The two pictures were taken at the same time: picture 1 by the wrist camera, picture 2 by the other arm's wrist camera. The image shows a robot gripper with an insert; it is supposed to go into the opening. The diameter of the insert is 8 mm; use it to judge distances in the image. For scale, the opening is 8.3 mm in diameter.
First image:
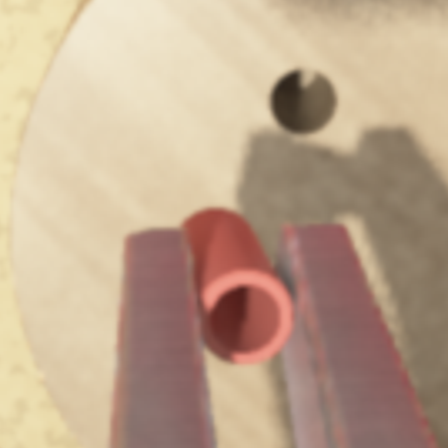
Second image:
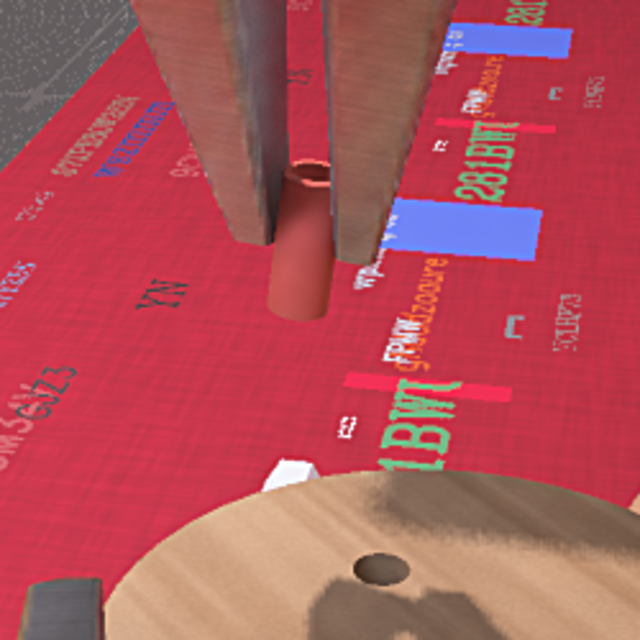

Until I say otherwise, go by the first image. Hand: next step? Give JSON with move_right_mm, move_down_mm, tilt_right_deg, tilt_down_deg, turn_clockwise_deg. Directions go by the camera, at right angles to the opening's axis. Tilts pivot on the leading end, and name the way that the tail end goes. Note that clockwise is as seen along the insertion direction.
{"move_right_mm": 11.4, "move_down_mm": -5.4, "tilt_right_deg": -6, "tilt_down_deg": 0, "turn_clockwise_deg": 0}
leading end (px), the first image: (214, 248)
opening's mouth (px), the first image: (303, 101)
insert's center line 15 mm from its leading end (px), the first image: (237, 302)
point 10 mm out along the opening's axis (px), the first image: (309, 119)
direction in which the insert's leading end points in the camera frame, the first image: [-0.08, -0.15, 0.99]
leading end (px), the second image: (297, 306)
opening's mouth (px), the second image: (381, 569)
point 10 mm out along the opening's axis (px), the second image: (383, 509)
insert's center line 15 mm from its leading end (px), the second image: (311, 202)
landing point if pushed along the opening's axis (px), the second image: (294, 579)
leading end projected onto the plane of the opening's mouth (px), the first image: (207, 145)
